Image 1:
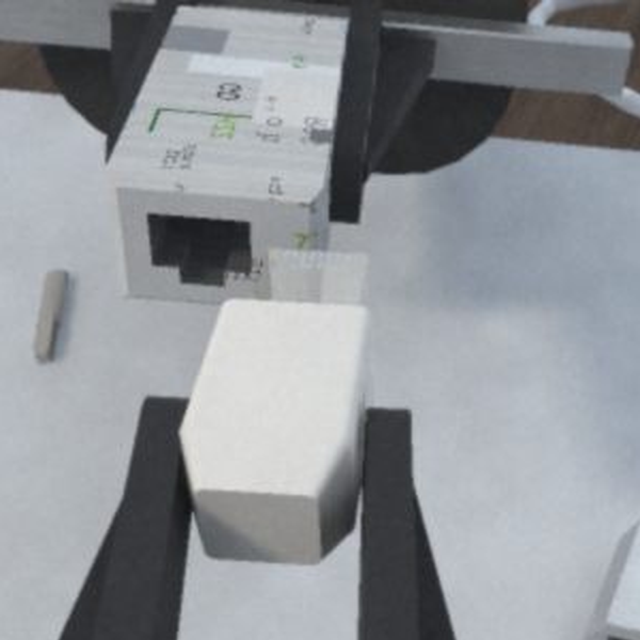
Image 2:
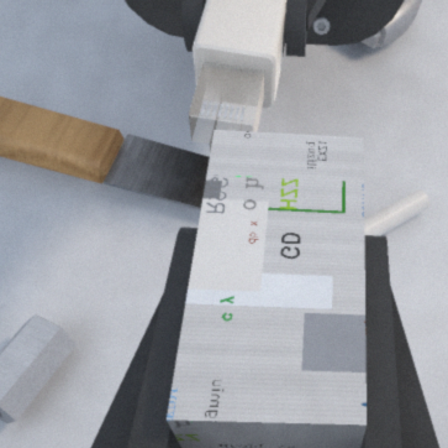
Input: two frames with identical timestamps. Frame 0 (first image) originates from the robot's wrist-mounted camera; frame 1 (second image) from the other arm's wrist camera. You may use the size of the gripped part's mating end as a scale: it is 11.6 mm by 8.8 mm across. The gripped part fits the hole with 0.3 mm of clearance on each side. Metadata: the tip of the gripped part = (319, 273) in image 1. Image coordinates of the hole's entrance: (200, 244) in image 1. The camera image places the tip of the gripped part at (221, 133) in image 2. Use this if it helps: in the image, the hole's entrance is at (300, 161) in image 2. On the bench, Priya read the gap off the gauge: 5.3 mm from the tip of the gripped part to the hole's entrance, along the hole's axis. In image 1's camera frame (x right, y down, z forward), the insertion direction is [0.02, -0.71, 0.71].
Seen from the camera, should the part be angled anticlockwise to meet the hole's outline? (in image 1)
No

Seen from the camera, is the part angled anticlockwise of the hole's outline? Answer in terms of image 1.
Yes

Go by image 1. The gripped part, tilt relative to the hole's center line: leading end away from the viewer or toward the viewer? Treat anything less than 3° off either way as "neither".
neither

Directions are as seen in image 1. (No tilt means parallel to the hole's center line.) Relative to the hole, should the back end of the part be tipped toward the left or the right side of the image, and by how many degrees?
Toward the right side, 3 degrees

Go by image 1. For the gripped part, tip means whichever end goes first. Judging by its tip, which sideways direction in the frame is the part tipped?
Right
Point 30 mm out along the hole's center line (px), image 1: (154, 403)
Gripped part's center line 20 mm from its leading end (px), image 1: (294, 380)
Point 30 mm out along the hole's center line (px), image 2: (307, 53)
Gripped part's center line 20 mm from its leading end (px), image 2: (238, 62)
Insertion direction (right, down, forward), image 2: [0.00, 0.86, -0.52]
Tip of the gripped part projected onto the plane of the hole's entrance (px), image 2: (218, 154)
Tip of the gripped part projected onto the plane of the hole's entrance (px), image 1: (323, 249)

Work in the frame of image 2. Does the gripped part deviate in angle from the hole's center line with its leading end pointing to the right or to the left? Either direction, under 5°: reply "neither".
neither
